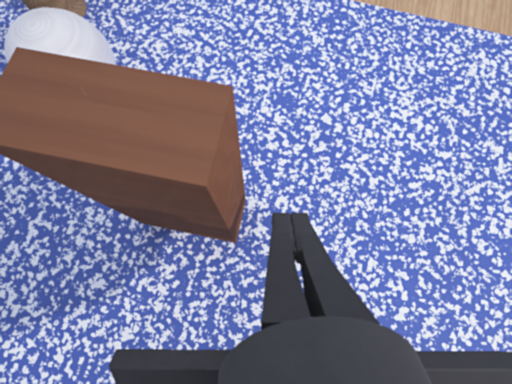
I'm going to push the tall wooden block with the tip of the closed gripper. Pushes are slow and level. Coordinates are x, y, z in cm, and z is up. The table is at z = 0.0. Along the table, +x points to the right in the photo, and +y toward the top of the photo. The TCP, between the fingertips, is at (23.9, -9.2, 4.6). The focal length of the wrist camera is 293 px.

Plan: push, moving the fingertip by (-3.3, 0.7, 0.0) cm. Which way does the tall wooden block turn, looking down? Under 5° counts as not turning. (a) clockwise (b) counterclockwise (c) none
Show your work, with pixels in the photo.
The push goes from (289, 218) to (228, 204).
In the photo, it goes mostly left.
The center of mass is at (169, 183). Projected to the push's height, it's at (178, 193).
The push's line passes through the center of mass.
Pushing left, through the center of mass, slides it with almost no turn.
Answer: c
